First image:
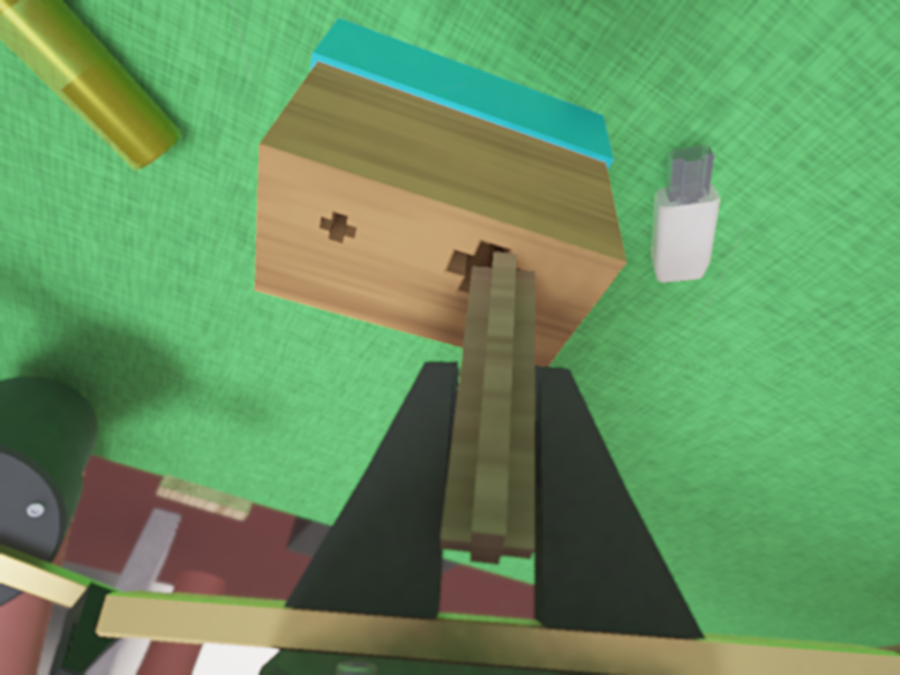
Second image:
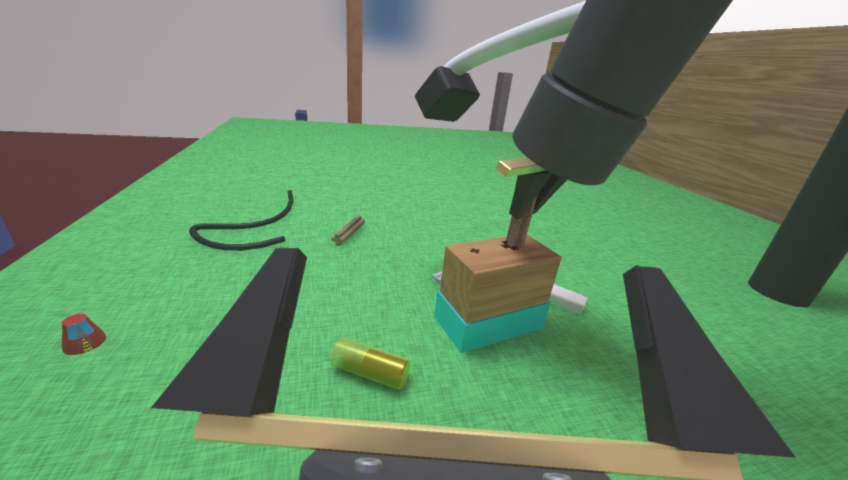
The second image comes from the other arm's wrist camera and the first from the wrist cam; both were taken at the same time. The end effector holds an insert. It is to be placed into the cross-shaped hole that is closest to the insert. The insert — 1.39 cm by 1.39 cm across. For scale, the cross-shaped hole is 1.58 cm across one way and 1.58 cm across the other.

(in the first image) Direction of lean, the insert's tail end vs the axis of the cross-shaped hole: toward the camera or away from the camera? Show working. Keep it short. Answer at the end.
If it were straight, the insert would be seen about 41° from end-on
It's seen about 43° from end-on
Its tail end leans 43 - 41 = 2° away from the camera, so its leading end points toward the camera
Answer: Away

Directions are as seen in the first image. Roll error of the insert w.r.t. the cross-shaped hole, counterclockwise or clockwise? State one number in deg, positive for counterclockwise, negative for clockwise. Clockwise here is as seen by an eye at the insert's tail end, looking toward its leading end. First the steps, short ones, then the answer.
Across its leading end, its midline runs from [472, 274] to [533, 278]
Matched to the cross-shaped hole, that would run from [473, 267] to [531, 285]
So it's rolled about 17° counterclockwise
Answer: 17

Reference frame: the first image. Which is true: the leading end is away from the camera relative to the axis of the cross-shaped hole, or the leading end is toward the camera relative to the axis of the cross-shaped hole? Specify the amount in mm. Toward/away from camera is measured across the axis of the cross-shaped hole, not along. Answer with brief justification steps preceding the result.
The first image: leading end at [502, 276], cross-shaped hole at [483, 272]
The second image: leading end at [514, 243], cross-shaped hole at [510, 245]
Let g be the gap along the axis, d the offset away from the first image's camera, and s the offset to the right in the first image
s ≈ 4.5 mm
In the first image it looks 0.7 mm out along the axis: 0.65 g + 0.76 d - 0.02 s = 0.7
In the second image it looks 1.9 mm out along the axis: 0.9 g - 0.2 d + 0.37 s = 1.9
Solving: g = 0.4 mm, d = 0.7 mm
Answer: 0.7 mm away

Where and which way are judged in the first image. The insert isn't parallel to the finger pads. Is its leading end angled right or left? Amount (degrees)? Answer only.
2° right

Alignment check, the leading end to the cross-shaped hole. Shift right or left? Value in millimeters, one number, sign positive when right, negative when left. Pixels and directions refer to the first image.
-4.5

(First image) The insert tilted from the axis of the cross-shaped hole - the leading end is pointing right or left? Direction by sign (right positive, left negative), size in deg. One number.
1

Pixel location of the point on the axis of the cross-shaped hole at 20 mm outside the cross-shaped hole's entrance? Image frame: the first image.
[477, 337]

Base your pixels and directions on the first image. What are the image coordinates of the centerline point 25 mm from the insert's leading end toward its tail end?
[497, 364]

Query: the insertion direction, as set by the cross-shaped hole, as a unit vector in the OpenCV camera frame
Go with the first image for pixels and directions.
[0.10, -0.74, 0.67]

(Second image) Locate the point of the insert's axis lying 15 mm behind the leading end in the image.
[518, 226]

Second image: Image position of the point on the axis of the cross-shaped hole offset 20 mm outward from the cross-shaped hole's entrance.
[515, 221]

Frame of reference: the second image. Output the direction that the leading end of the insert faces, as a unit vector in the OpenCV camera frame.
[-0.11, 0.88, 0.47]

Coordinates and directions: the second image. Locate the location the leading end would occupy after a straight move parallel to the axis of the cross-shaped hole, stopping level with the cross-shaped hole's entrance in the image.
[514, 243]

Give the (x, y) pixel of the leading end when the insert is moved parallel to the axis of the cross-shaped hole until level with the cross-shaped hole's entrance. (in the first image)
[502, 275]

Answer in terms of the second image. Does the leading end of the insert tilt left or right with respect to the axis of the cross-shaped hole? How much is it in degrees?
1° left

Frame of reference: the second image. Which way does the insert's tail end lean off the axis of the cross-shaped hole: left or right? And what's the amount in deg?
1° right
